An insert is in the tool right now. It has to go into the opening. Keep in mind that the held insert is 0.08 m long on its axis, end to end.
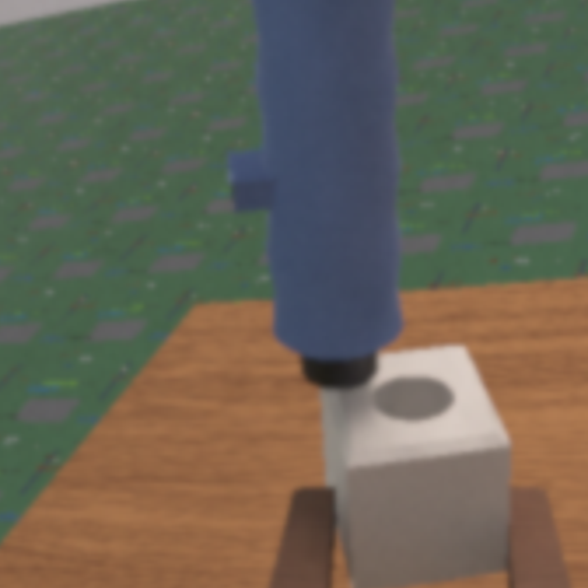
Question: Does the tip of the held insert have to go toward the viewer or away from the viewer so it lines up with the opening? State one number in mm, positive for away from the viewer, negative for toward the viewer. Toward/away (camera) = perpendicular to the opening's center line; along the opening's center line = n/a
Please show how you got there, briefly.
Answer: Tip at [340, 370], opening at [413, 397]
Gap along the axis ≈ 3.5 mm
Pushed straight in, it lands at [341, 395]
Its miss has a component of 4.1 px away from the viewer
Scale that way ≈ 4.72 px/mm
Offset = 4.1 / 4.72 = 0.9 mm
=> -0.9

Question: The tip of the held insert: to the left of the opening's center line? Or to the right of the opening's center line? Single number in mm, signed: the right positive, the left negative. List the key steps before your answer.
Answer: Tip at [340, 370], opening at [413, 397]
Gap along the axis ≈ 3.5 mm
Pushed straight in, it lands at [341, 395]
Its miss has a component of 71.7 px to the left
Scale that way ≈ 8.6 px/mm
Offset = 71.7 / 8.6 = 8.3 mm
=> -8.3

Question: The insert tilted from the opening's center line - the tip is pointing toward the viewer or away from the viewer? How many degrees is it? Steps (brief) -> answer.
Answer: Tip at [340, 370]
30 mm back along its center line: [328, 127]
If it were straight, that would be at [328, 127]
The difference has a component of 0.0 px toward the viewer
At about 3.4 px/mm, that's 0.0 / 3.4 = 0.0 mm
Its back end leans asin(0.0 / 30) = 0° that way
=> 0 degrees

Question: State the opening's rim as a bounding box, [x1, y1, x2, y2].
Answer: [371, 375, 454, 421]

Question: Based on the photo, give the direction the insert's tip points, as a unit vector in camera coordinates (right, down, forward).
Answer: [0.01, 0.93, 0.36]

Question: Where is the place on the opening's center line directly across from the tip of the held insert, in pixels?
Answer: [412, 372]
